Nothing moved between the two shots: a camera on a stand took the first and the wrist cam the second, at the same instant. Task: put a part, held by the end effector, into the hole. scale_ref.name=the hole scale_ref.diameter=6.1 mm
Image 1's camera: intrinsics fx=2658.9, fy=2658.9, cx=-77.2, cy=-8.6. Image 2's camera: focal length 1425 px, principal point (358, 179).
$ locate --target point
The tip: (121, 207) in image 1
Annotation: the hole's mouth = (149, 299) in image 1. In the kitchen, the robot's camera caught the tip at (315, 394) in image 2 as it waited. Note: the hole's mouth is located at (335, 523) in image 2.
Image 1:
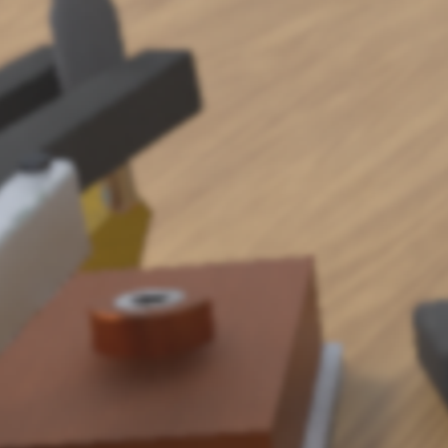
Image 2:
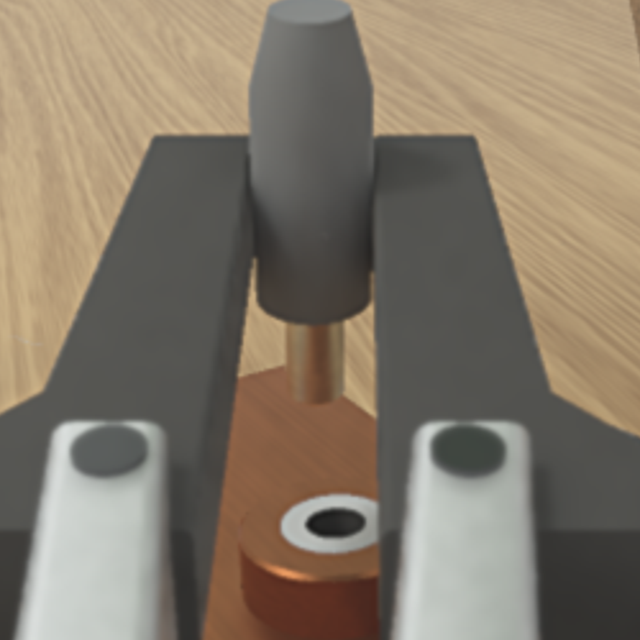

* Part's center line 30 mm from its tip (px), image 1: (84, 24)
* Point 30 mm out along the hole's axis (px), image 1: (126, 110)
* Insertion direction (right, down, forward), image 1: [0.13, 0.99, 0.11]
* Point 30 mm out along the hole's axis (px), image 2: (322, 237)
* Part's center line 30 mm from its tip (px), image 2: (311, 102)
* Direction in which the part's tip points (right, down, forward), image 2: [0.00, 0.90, 0.44]
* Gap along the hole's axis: 15 mm
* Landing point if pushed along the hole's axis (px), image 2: (322, 536)
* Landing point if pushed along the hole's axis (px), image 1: (133, 302)
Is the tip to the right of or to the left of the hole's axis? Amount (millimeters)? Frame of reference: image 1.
Left, 3 mm
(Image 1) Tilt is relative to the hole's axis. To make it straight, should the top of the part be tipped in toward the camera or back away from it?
It should be tipped 9 degrees back away from the camera.
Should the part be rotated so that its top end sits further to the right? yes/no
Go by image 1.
yes
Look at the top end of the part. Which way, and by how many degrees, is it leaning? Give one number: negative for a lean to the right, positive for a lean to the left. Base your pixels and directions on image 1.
+4°
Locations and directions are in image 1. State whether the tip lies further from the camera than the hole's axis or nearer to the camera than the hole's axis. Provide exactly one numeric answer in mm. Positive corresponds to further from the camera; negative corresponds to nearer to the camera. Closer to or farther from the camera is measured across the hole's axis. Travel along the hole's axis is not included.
-1
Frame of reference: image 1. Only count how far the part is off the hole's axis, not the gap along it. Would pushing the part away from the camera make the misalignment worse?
No
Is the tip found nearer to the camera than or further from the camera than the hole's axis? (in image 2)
Nearer
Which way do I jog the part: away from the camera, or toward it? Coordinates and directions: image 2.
away
